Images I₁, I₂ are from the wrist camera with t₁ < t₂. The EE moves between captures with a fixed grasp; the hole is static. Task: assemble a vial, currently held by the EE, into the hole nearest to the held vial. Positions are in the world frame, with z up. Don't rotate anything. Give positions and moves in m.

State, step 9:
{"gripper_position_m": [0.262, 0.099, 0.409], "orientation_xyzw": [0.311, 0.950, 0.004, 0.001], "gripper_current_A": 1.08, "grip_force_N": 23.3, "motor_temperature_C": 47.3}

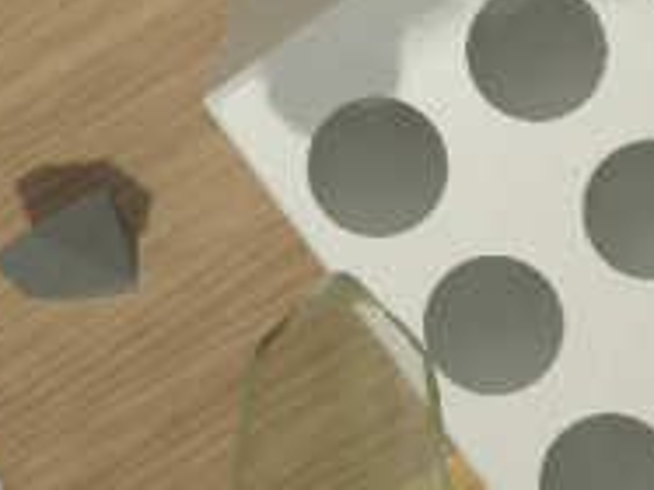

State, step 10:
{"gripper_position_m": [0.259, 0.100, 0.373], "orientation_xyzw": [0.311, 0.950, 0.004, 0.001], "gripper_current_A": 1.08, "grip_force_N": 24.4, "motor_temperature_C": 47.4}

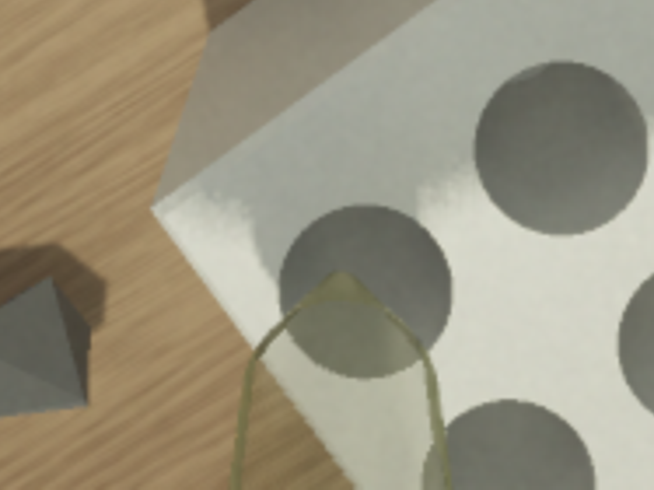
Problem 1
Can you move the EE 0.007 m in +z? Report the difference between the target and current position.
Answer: [0.000, 0.000, 0.007]
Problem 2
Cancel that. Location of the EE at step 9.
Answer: [0.262, 0.099, 0.409]
